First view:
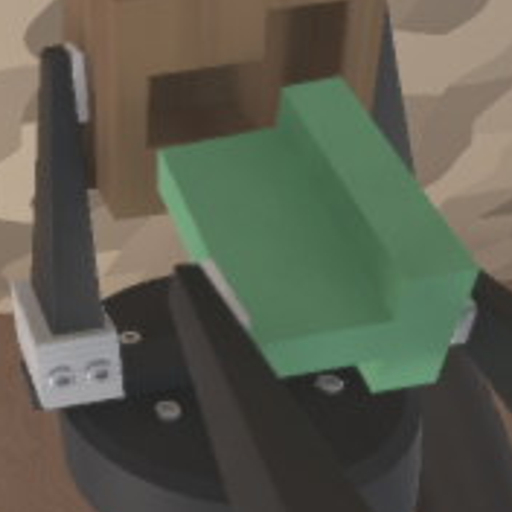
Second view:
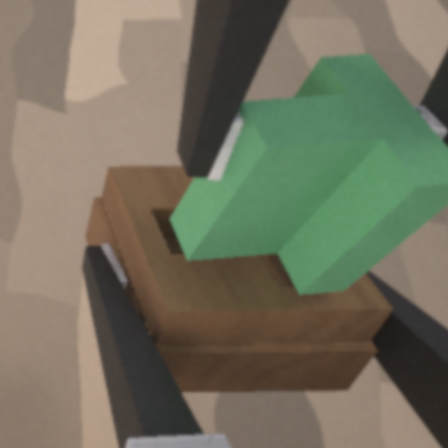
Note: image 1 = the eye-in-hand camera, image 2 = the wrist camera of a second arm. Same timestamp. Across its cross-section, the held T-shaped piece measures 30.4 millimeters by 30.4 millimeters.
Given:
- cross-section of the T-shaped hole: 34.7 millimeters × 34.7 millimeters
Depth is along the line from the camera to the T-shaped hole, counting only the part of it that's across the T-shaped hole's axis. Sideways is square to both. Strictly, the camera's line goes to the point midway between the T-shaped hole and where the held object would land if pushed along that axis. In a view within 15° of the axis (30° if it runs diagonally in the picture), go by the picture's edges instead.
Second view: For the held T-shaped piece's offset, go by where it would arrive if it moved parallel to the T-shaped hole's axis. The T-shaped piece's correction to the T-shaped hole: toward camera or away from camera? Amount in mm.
Away from camera, 7.5 mm.
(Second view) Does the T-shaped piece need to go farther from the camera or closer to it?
Farther from the camera, by 7.5 mm.
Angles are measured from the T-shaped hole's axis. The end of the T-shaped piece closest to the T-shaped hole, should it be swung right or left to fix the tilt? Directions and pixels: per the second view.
It should be swung right.
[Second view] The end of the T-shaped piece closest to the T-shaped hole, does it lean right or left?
It leans left.
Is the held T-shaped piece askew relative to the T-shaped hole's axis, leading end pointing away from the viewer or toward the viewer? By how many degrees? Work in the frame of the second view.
Away, 10.7 degrees
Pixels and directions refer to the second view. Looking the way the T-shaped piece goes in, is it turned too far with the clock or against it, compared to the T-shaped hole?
Against it
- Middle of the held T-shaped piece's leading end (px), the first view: (242, 153)
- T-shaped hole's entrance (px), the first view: (244, 99)
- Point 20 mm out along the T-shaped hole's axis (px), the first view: (296, 159)
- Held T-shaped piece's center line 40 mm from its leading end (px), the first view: (351, 345)
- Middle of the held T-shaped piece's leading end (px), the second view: (243, 233)
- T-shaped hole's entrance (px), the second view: (232, 228)
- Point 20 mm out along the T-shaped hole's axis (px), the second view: (259, 165)
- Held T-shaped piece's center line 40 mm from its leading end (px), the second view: (335, 119)
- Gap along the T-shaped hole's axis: 6.1 mm
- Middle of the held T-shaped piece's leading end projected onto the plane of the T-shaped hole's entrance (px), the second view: (235, 252)
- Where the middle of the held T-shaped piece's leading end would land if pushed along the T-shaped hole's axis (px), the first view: (228, 135)
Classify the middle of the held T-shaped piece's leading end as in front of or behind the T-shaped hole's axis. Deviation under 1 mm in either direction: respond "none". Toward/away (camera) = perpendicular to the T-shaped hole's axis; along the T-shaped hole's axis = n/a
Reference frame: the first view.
Behind
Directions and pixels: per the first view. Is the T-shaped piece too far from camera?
Yes
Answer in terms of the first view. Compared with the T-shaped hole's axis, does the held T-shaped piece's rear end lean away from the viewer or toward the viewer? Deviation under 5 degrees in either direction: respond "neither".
Away
